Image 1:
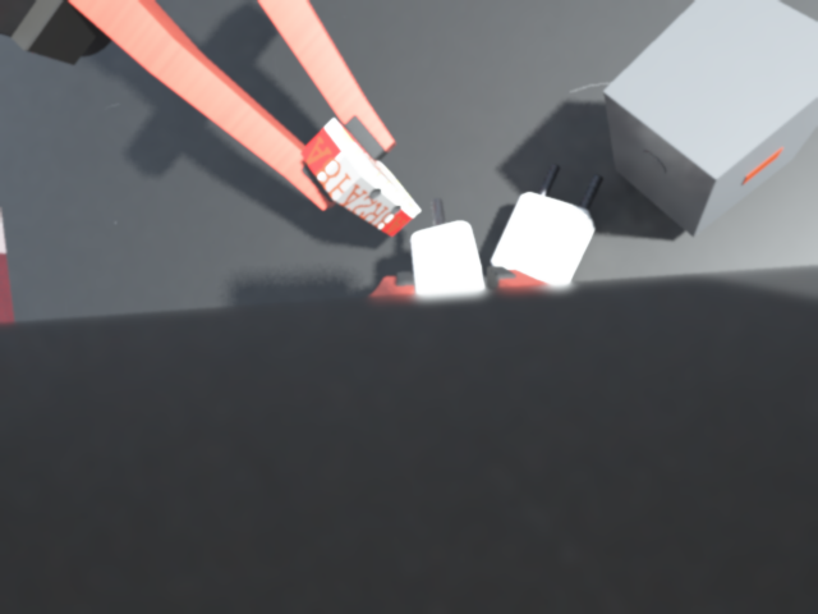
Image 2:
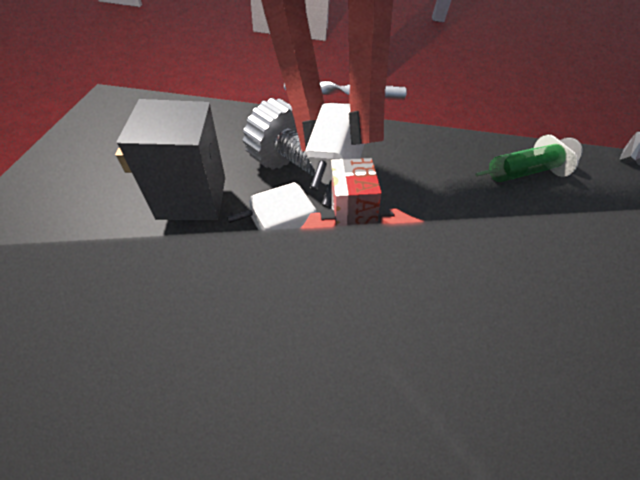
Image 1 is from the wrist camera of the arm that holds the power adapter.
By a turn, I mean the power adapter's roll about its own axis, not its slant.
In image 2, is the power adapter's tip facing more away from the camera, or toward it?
toward
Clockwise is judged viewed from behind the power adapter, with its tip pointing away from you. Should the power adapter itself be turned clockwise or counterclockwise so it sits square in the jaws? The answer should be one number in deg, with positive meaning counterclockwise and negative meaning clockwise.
-15.0
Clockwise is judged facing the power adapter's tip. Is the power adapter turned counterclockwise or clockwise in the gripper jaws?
clockwise
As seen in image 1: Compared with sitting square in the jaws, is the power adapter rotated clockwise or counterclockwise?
counterclockwise
